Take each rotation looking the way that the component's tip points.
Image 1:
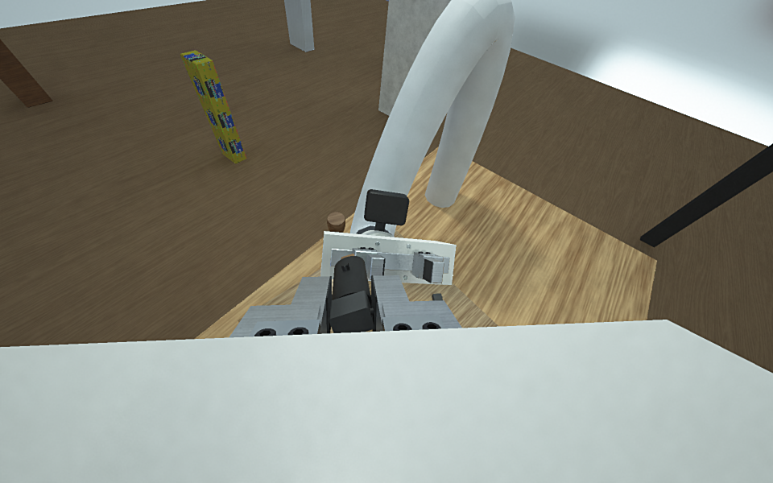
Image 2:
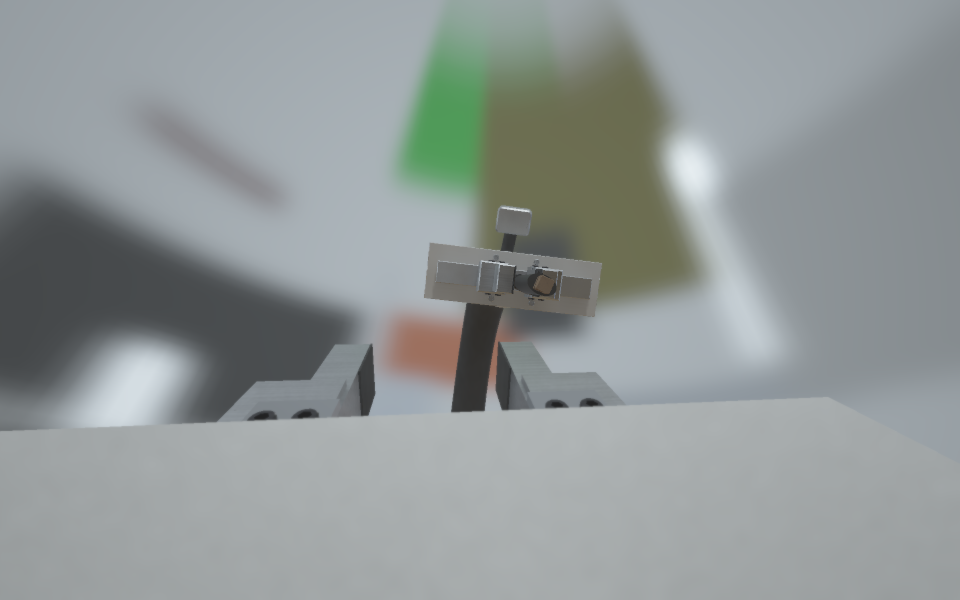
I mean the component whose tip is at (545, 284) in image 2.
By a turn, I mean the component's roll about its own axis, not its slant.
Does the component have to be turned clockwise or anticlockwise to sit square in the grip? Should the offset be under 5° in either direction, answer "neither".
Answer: Clockwise
